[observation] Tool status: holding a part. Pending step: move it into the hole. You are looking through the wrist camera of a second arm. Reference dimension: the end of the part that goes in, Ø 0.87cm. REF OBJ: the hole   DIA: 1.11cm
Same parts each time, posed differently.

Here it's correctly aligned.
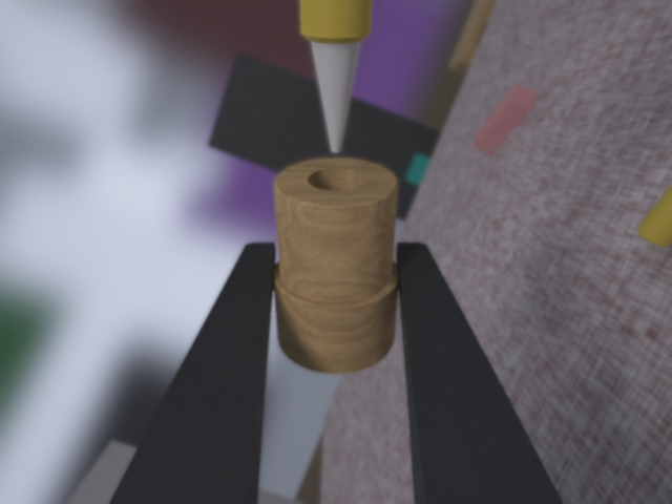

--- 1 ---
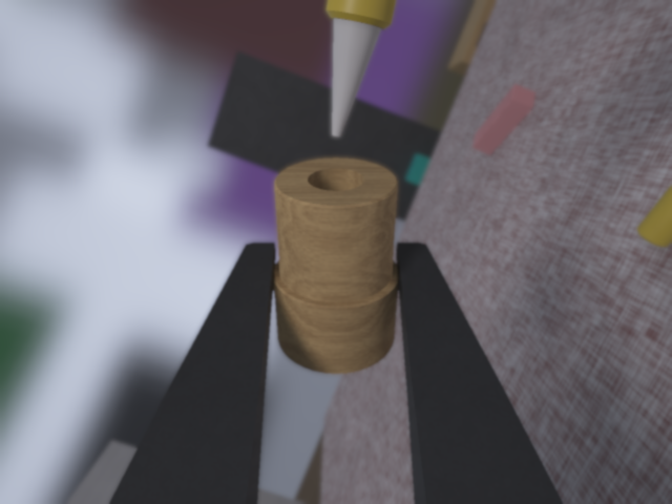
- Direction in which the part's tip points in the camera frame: [-0.19, 0.92, 0.34]

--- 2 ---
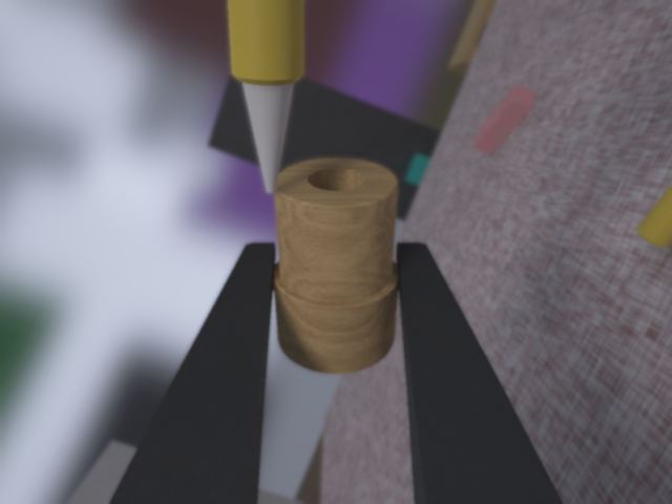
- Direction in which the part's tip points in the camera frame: [-0.04, 0.88, 0.47]

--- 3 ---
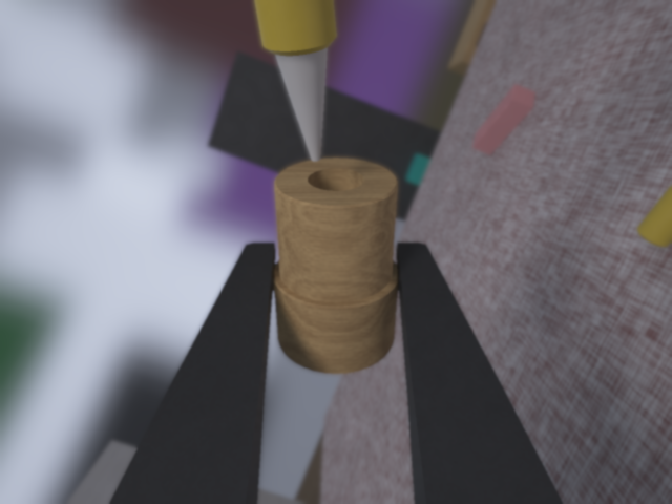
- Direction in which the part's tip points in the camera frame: [0.10, 0.79, 0.60]

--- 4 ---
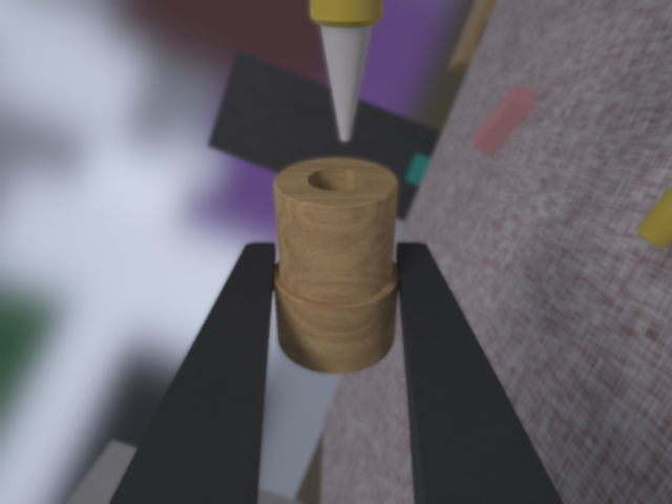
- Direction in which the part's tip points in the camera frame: [0.00, 0.86, 0.51]

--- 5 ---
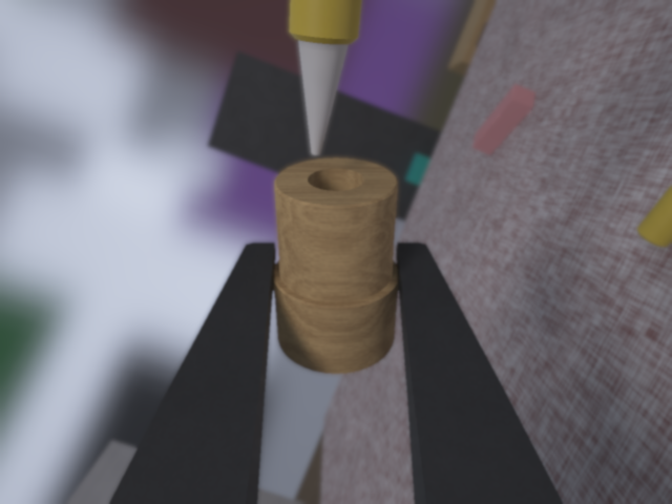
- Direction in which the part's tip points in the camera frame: [-0.08, 0.88, 0.46]

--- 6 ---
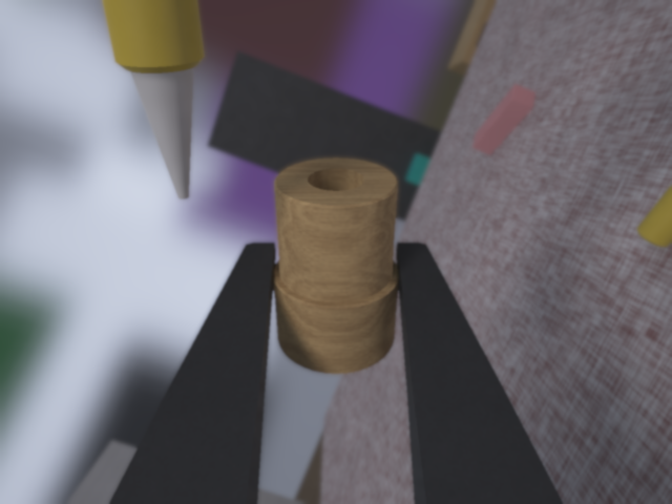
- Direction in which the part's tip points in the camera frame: [0.00, 0.86, 0.51]

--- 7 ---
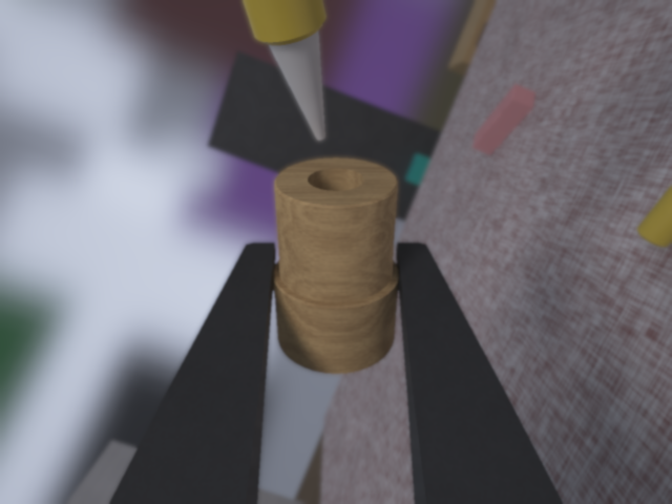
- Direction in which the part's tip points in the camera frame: [0.21, 0.70, 0.68]
